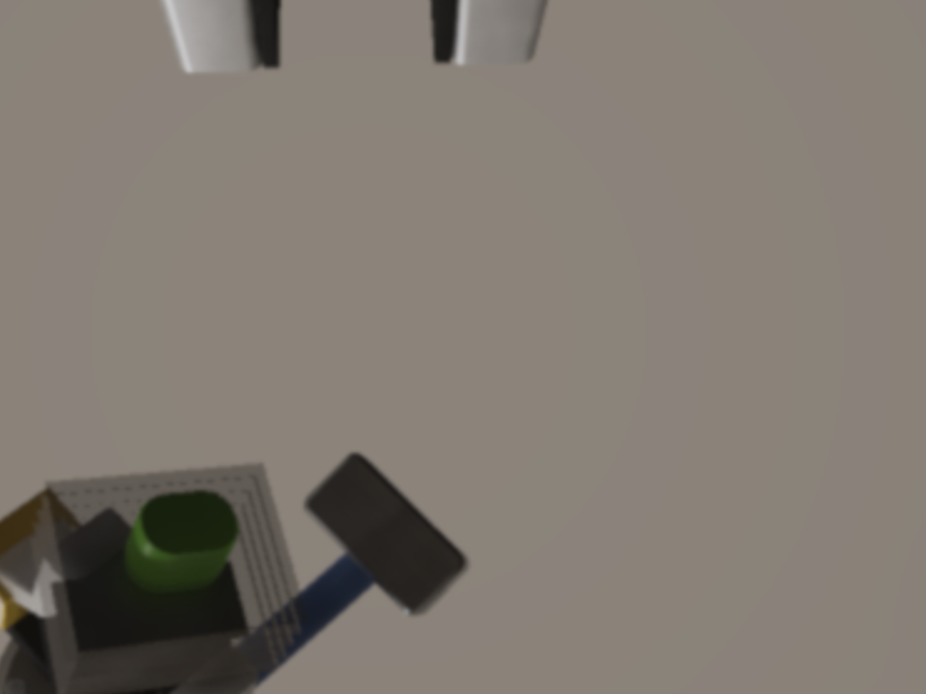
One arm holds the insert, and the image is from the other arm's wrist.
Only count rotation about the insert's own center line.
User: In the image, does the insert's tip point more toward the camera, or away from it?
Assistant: toward
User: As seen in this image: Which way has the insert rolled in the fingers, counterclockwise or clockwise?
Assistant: clockwise
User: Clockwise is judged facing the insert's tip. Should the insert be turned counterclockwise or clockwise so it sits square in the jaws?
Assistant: counterclockwise
